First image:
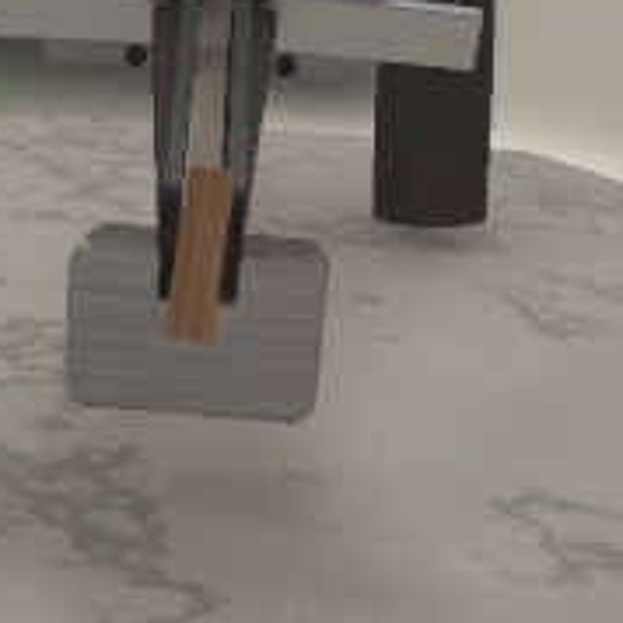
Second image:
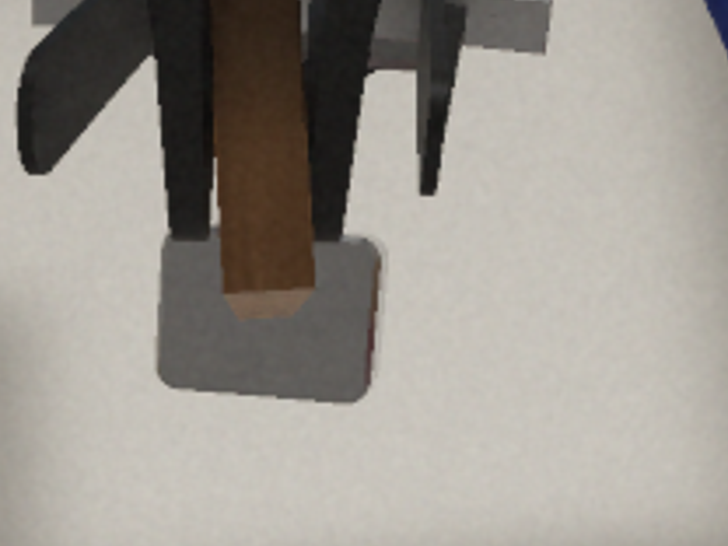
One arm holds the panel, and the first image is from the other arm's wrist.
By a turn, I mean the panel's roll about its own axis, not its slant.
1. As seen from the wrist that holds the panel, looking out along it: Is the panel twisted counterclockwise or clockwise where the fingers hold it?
Counterclockwise
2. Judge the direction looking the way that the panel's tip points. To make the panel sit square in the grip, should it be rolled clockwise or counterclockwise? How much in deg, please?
Clockwise, 5 degrees
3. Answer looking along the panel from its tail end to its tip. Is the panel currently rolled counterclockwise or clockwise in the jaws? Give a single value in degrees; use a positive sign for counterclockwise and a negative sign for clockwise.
5
